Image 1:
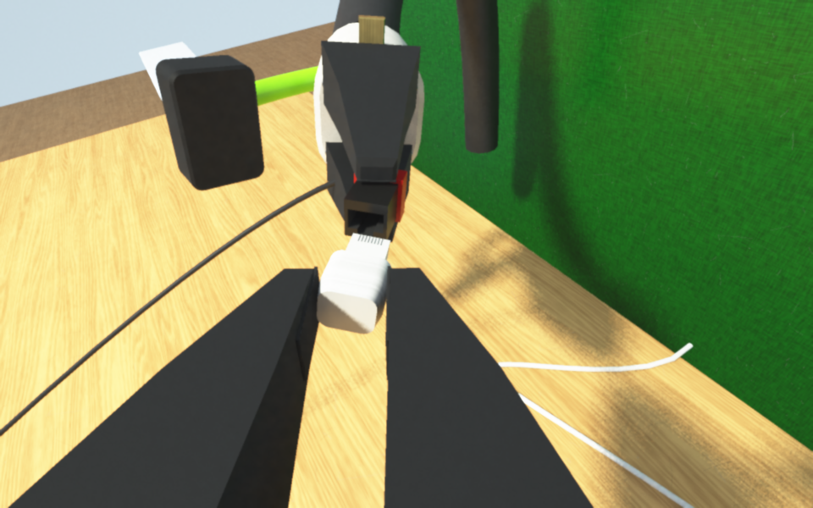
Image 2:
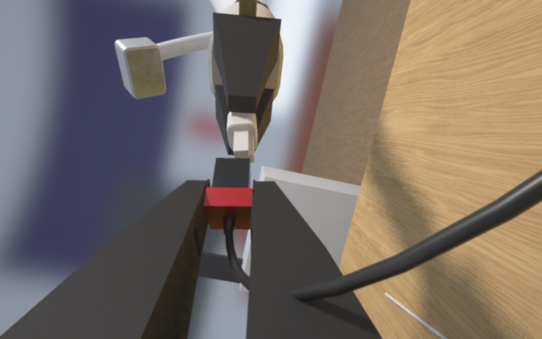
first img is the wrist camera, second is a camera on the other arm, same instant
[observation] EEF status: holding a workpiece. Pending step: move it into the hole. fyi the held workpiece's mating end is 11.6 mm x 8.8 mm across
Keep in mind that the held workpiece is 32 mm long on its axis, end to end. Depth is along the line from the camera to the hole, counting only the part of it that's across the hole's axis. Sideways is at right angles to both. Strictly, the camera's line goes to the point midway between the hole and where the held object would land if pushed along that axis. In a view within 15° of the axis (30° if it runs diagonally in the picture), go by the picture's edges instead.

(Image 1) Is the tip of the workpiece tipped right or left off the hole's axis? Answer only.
left
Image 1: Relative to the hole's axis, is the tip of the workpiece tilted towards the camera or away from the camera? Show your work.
If it were straight, the workpiece would be seen about 37° from end-on
It's seen about 34° from end-on
Its back end leans 37 - 34 = 3° towards the camera, so its tip points away from the camera
Answer: away
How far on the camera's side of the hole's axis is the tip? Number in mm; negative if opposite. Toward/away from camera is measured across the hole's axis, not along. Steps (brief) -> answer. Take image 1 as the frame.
Image 1: tip at (370,245), hole at (365,221)
Image 2: tip at (242,160), hole at (234,169)
Let g be the gap along the axis, d the offset away from image 1's camera, and s the offset to the right in image 1
s ≈ 4.9 mm
In image 1 it looks 5.8 mm out along the axis: 0.57 g + 0.82 d - 0.03 s = 5.8
In image 2 it looks 3.2 mm across the axis (right is positive): 0.88 d + 0.47 s = 3.2
Solving: g = 9.0 mm, d = 1.0 mm
Answer: -1.0
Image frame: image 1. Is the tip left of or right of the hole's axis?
right
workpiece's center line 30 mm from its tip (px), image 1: (348,307)
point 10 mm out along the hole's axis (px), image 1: (356,237)
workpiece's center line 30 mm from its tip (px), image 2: (242,120)
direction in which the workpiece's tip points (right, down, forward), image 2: [0.05, 0.74, -0.67]
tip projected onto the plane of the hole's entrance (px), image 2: (240,175)
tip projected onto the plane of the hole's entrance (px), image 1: (377,230)
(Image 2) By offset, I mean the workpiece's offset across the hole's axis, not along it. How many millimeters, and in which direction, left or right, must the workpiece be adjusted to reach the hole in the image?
3.1 mm, left
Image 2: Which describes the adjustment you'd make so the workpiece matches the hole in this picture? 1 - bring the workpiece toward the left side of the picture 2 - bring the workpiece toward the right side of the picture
1
